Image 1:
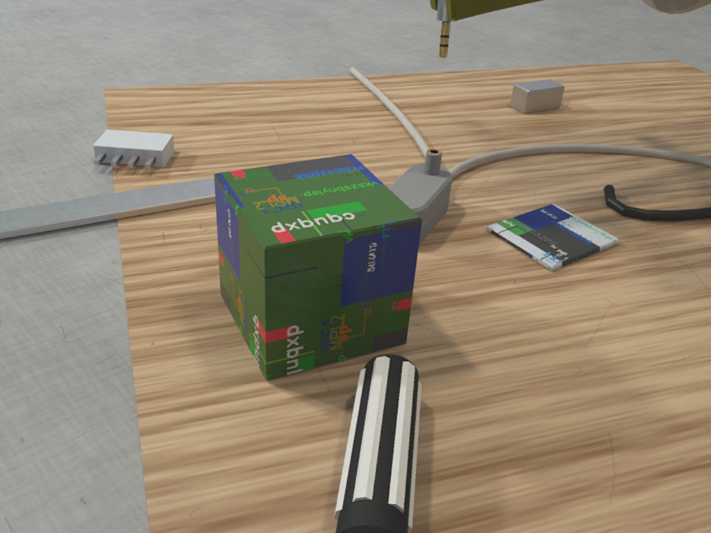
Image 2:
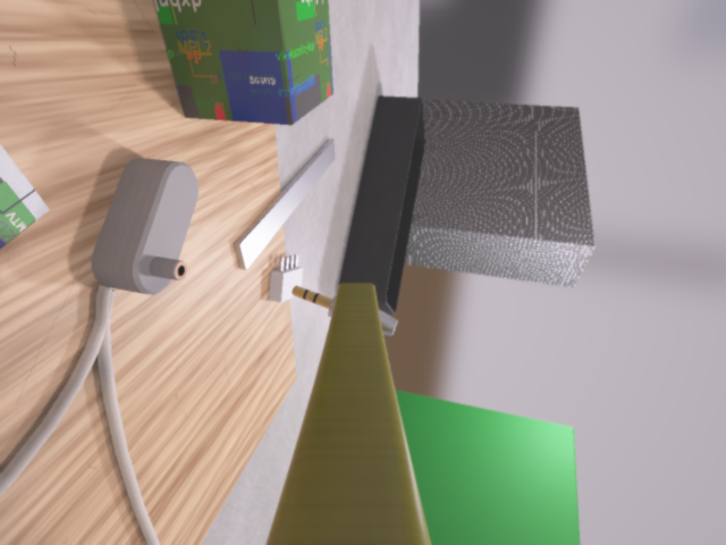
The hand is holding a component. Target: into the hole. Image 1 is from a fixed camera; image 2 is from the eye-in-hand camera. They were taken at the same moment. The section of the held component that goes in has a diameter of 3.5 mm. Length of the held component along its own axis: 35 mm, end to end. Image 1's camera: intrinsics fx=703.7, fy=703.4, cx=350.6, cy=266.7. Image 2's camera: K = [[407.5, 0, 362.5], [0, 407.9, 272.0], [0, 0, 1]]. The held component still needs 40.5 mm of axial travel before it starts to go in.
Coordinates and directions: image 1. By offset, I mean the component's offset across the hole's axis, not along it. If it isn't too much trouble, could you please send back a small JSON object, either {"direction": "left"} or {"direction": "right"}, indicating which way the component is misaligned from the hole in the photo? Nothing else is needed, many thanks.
{"direction": "left"}
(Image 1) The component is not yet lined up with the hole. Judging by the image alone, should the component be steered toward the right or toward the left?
Toward the right
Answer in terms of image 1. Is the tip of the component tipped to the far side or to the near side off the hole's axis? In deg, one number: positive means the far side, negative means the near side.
-11
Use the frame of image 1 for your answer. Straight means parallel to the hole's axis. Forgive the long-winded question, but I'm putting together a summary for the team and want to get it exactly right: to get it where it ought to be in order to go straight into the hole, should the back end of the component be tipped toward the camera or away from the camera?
Toward
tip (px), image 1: (442, 57)
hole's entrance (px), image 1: (434, 151)
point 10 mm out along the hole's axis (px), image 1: (437, 129)
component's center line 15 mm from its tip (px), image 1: (446, 18)
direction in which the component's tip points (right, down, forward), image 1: [-0.05, 0.93, 0.37]
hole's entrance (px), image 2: (181, 270)
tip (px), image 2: (293, 289)
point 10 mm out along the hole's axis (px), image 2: (207, 274)
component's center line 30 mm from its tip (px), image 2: (380, 322)
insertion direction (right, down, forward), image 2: [-0.97, -0.14, 0.22]
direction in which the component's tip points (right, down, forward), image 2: [-0.93, -0.33, 0.17]
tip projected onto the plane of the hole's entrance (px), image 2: (184, 271)
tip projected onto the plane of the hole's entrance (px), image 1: (430, 151)
